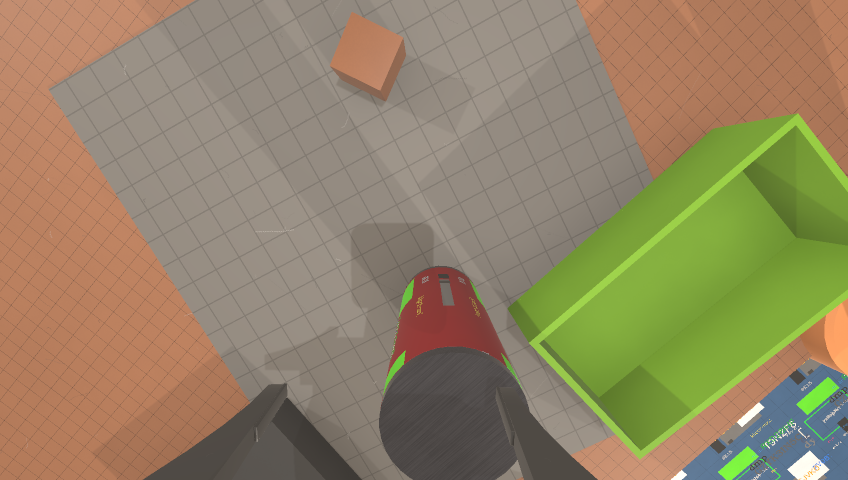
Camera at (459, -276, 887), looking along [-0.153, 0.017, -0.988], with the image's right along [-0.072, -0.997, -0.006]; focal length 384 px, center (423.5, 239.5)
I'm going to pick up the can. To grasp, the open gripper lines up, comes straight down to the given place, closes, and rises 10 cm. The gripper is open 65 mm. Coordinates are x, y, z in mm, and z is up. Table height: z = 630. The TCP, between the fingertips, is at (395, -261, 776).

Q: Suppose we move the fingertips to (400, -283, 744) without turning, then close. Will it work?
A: No.
